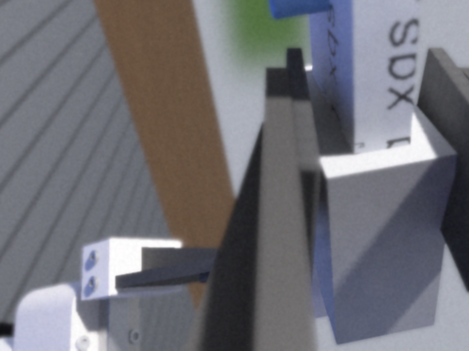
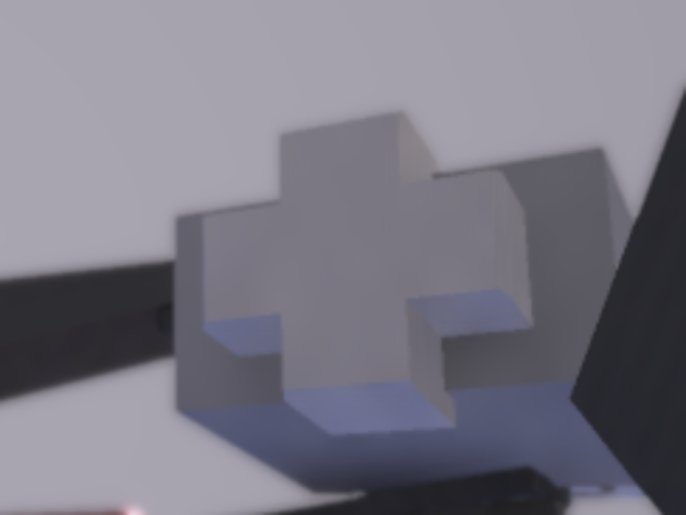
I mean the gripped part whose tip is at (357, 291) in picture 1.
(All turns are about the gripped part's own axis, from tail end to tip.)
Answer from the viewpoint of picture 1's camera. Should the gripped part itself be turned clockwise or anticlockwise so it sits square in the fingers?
Clockwise

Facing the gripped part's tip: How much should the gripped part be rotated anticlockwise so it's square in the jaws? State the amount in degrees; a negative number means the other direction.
8.3

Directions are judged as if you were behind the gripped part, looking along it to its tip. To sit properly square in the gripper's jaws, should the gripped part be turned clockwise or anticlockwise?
Clockwise

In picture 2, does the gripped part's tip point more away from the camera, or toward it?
Toward

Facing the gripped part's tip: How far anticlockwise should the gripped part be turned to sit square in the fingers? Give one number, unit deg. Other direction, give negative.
8.3
